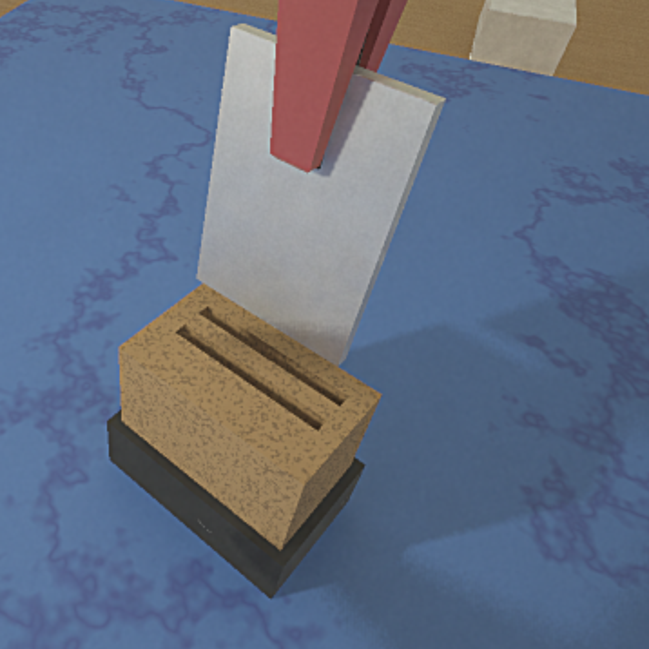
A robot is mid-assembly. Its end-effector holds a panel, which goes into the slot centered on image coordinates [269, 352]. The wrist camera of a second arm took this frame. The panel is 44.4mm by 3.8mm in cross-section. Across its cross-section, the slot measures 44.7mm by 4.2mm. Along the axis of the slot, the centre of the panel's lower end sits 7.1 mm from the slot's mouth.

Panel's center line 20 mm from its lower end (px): [282, 254]
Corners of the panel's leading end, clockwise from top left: [196, 279], [205, 273], [345, 359], [337, 367]
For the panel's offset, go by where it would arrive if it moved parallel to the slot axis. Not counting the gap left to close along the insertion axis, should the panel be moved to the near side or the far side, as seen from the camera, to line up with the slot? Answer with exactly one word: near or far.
near
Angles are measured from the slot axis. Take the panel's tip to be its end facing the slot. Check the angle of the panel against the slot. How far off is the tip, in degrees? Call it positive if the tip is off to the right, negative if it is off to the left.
-2°
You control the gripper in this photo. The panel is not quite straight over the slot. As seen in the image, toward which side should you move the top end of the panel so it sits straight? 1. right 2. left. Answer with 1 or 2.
2
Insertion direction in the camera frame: [-0.04, 0.69, 0.72]
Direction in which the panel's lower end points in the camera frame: [-0.08, 0.73, 0.68]
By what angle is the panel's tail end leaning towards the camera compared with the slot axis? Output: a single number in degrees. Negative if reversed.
-4
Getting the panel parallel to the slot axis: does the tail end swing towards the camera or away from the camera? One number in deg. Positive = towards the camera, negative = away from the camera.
4
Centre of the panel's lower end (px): [266, 317]
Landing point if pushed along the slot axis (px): [263, 335]
